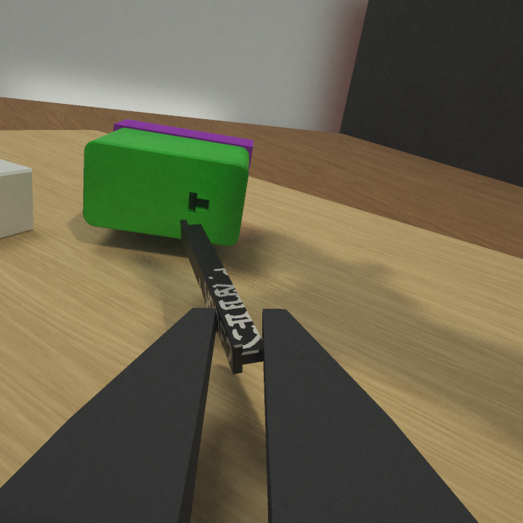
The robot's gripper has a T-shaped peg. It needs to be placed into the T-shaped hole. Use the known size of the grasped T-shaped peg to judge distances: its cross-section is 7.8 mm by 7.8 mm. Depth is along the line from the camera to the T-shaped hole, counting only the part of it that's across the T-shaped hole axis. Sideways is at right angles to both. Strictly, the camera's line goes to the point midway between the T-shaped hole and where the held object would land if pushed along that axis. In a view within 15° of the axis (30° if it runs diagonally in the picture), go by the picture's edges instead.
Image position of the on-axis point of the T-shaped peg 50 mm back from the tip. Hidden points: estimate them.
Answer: (218, 288)
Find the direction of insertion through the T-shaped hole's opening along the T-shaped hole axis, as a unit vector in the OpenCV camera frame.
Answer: [-0.02, -0.38, 0.92]
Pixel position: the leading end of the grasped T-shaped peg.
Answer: (190, 228)
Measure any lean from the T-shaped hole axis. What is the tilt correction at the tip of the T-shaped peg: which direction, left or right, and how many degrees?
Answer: Right, 16°
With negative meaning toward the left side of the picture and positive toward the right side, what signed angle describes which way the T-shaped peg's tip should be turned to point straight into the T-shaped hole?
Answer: +16°
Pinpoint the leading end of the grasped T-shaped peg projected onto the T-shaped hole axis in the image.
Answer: (189, 224)
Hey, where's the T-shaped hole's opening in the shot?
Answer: (198, 203)
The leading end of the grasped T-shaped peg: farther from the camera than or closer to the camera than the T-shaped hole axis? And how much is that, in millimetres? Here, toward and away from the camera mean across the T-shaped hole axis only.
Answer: farther, 1.4 mm
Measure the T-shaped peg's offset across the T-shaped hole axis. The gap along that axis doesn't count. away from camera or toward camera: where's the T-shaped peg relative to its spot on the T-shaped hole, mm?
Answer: away from camera, 1.4 mm
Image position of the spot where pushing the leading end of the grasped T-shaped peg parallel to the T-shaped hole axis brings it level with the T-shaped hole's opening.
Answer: (199, 207)
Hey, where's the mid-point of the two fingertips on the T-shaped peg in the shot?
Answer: (239, 316)
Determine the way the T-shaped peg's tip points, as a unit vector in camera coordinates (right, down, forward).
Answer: [-0.29, -0.40, 0.87]
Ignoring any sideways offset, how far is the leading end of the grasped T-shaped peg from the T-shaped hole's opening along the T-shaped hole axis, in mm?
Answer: 29.1 mm
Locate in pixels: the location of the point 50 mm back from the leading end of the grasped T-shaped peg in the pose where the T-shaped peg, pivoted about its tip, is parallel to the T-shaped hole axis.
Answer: (168, 284)
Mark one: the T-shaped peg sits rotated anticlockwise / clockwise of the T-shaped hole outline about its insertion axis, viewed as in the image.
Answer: anticlockwise
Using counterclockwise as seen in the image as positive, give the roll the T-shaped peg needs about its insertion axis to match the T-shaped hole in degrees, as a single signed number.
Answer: -8
